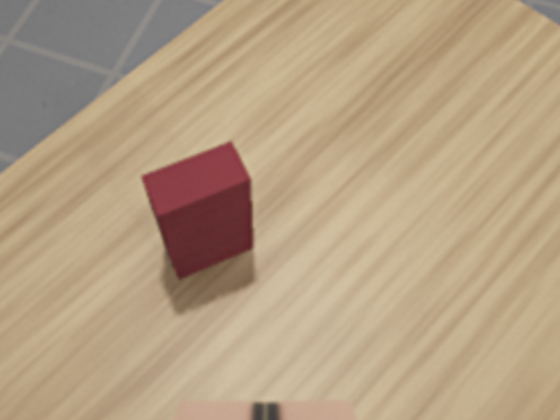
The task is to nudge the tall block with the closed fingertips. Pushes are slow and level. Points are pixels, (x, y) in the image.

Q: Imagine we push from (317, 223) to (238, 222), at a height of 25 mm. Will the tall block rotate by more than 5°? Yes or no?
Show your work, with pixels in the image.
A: In the image, it goes mostly left.
The center of mass is at (203, 215). Projected to the push's height, it's at (204, 221).
The push's line passes through the center of mass.
Pushing left, through the center of mass, slides it with almost no turn.
Answer: No
